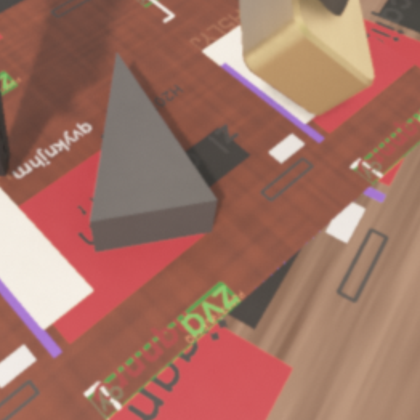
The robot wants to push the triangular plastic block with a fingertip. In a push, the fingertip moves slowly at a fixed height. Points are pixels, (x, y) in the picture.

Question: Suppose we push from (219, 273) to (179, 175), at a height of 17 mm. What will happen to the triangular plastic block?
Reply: It slides, and turns counterclockwise by about 20° (seen from above).

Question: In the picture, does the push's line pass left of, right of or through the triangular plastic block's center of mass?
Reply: Right of it

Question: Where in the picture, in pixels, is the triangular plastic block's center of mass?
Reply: (140, 169)

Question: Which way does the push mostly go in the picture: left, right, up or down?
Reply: up
